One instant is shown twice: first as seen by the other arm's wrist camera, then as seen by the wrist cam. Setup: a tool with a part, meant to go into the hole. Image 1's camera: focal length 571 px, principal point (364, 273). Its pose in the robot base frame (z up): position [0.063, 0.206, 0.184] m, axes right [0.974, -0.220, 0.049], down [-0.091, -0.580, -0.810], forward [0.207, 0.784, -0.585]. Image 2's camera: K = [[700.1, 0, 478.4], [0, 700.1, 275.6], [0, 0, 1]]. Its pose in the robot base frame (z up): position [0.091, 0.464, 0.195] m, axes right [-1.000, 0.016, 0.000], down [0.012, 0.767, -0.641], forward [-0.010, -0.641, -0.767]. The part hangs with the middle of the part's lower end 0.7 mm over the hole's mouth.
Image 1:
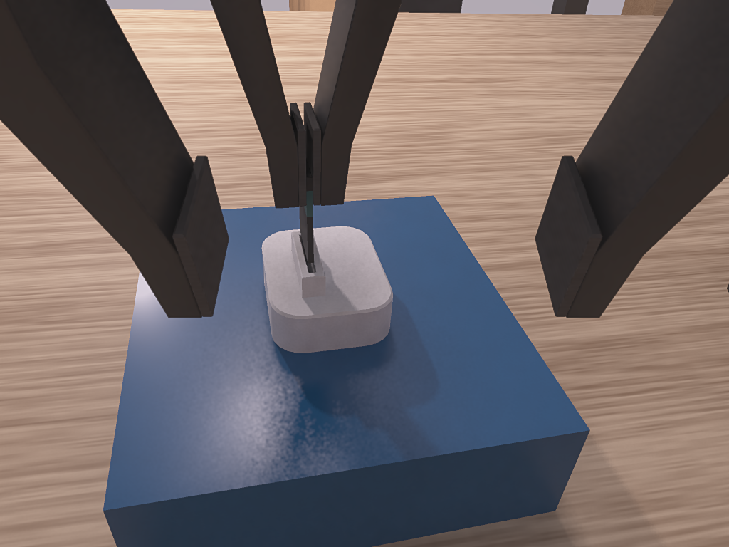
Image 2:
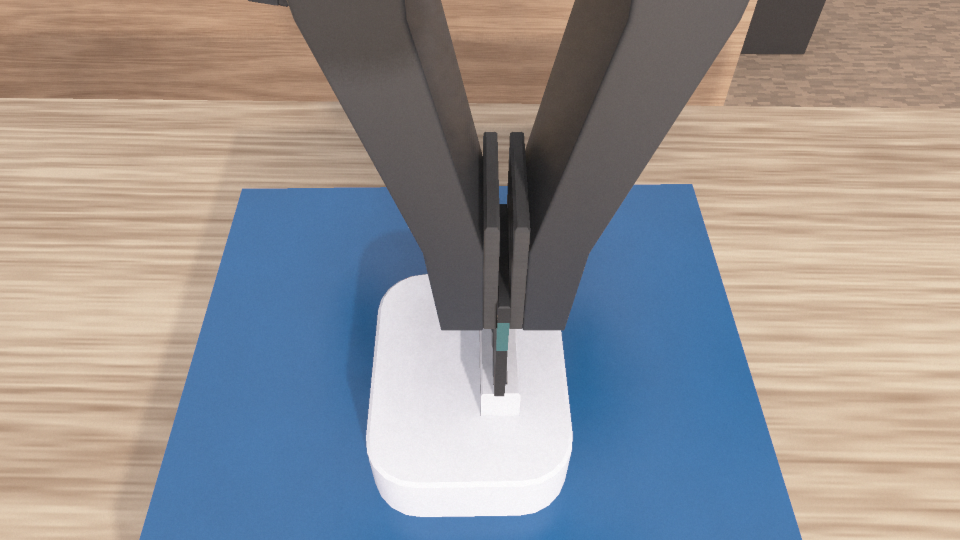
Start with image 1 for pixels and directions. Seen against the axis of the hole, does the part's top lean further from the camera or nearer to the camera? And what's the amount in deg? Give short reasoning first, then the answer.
If it were straight, the part would be seen about 57° from end-on
It's seen about 59° from end-on
Its top leans 59 - 57 = 2° further from the camera, so its leading end points nearer to the camera
=> further, 2°
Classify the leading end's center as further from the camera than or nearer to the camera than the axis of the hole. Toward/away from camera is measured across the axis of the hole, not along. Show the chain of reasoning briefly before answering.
Image 1: leading end at (306, 245), hole at (307, 252)
Image 2: leading end at (498, 346), hole at (498, 335)
Let g be the gap along the axis, d the offset away from image 1's camera, and s the offset to the right in image 1
s ≈ -0.3 mm
In image 1 it looks 2.5 mm out along the axis: 0.83 g + 0.56 d = 2.5
In image 2 it looks -2.4 mm out along the axis: 0.57 g - 0.82 d + 0.06 s = -2.4
Solving: g = 0.7 mm, d = 3.4 mm
=> further
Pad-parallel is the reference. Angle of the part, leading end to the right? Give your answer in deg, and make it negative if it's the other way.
0
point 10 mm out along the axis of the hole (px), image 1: (307, 228)
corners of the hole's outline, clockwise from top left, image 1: (299, 234), (306, 234), (316, 272), (308, 272)
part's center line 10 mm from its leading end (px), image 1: (306, 221)
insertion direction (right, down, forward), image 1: [-0.05, 0.81, 0.58]
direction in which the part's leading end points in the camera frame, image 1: [-0.04, 0.83, 0.55]
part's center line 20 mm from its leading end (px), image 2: (501, 291)
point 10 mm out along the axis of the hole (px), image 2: (499, 307)
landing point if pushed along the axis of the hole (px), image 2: (498, 348)
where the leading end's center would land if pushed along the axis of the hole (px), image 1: (306, 247)
